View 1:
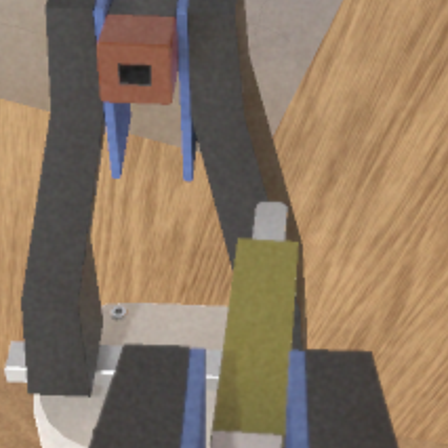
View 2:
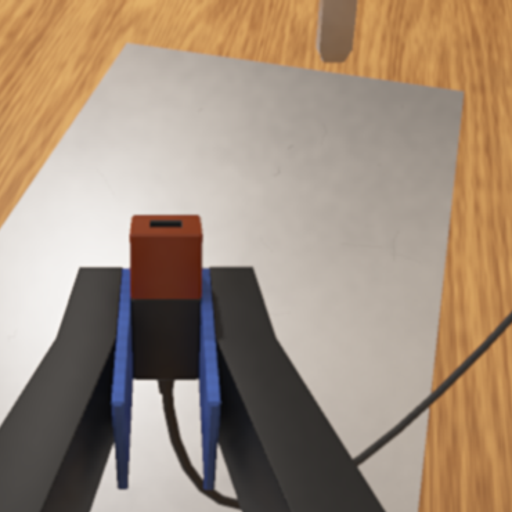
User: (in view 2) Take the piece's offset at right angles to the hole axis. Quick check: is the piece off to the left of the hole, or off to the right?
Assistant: It's off to the right.
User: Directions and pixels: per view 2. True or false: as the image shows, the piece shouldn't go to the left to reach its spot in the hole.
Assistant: False
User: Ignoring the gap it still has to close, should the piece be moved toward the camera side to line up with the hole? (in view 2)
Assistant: No
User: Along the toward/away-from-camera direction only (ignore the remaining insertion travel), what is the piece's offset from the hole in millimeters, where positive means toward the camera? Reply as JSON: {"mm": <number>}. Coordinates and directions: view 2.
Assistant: {"mm": 6}
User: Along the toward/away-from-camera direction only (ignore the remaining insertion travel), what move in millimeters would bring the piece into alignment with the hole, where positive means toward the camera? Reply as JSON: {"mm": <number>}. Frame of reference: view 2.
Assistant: {"mm": -6}
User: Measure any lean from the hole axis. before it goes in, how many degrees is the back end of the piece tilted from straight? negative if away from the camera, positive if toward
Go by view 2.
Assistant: +5°
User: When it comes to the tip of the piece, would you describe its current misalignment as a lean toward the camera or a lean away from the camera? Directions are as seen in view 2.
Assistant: Away
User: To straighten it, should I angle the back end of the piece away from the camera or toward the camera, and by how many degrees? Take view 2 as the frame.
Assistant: Away from the camera, 5 degrees
